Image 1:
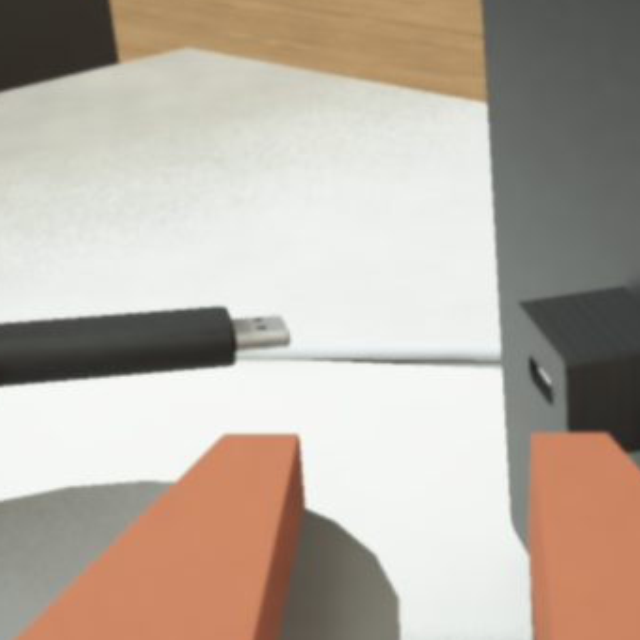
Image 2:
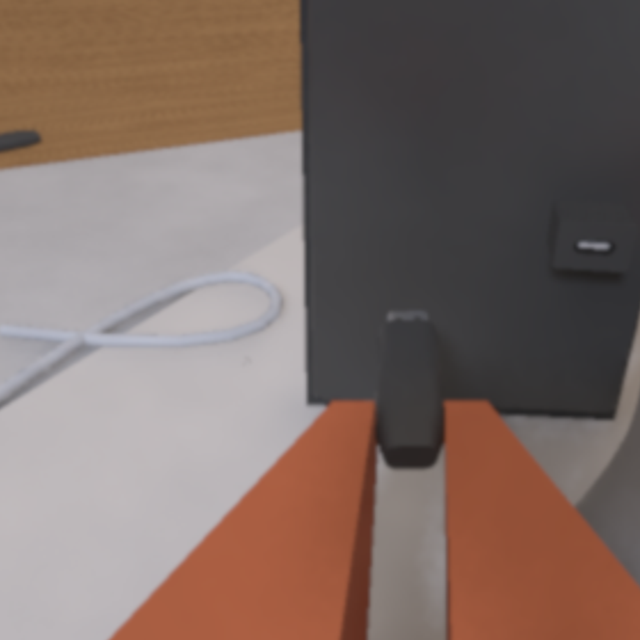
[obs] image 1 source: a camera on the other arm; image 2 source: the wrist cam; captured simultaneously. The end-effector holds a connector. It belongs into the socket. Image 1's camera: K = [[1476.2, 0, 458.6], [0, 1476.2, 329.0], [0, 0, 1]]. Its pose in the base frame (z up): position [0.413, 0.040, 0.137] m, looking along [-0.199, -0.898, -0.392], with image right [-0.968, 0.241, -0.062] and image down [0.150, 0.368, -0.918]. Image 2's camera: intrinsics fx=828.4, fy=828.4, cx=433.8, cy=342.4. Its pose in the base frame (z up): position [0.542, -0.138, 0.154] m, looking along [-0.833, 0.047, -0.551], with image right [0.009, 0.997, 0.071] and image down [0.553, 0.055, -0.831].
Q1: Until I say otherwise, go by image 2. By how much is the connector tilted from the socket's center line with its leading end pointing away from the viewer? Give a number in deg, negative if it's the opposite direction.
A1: +4
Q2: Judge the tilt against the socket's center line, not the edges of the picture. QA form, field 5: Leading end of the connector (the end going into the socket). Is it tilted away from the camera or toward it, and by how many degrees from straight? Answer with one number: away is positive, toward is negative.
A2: 4°
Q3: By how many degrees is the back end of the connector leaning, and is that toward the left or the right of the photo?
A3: 3°, toward the right.
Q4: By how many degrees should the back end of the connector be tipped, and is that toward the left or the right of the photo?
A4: 3°, toward the left.
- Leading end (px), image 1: [285, 330]
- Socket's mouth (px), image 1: [541, 380]
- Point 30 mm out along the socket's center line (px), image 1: [254, 427]
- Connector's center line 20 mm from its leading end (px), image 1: [126, 344]
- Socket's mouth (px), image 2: [594, 247]
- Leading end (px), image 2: [407, 316]
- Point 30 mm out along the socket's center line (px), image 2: [620, 317]
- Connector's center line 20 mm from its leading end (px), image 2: [408, 365]
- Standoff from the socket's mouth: 21.9 mm
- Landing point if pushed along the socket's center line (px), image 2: [409, 265]
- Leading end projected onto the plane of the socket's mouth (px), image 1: [451, 305]
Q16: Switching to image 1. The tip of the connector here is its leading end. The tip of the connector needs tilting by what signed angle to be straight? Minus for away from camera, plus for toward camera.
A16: +3°
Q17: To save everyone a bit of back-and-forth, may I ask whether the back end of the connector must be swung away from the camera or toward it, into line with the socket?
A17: Away
